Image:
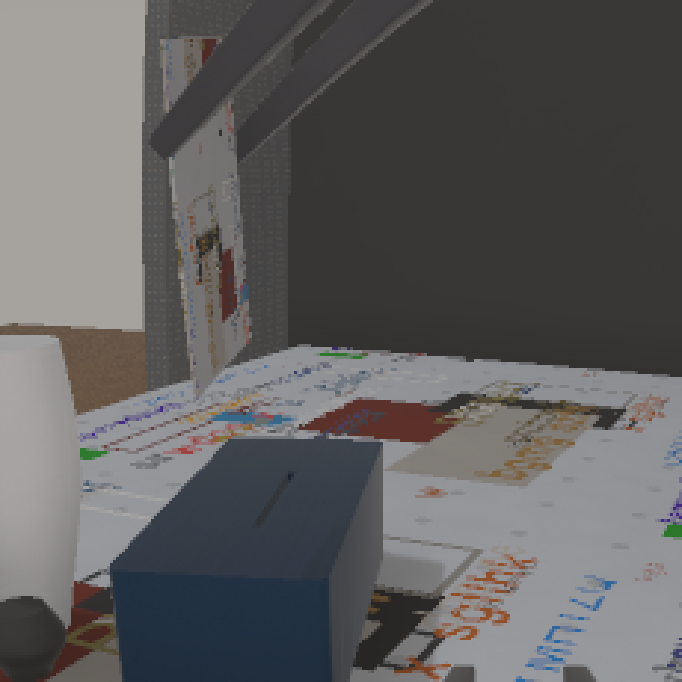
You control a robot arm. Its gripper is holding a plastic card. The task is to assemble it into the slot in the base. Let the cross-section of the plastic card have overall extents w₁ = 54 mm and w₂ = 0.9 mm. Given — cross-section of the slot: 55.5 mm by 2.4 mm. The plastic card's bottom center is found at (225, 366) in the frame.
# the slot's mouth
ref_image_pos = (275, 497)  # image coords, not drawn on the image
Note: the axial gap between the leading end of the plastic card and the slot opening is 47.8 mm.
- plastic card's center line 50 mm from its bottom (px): (207, 178)
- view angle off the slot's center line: 73 deg
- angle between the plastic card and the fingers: 47 deg
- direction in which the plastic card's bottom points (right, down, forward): [0.02, 0.93, 0.37]
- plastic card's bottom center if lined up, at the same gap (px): (271, 344)
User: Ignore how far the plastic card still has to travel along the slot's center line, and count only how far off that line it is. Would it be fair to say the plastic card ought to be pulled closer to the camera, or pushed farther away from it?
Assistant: pushed
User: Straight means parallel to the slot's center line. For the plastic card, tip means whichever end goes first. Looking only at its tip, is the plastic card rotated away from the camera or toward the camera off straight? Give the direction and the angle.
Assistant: Away from the camera, 6°
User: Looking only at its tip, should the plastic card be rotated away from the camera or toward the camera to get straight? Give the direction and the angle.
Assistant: Toward the camera, 6°
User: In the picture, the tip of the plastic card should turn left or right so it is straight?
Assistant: left
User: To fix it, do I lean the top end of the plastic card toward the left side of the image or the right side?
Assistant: Right side
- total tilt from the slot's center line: 8 deg
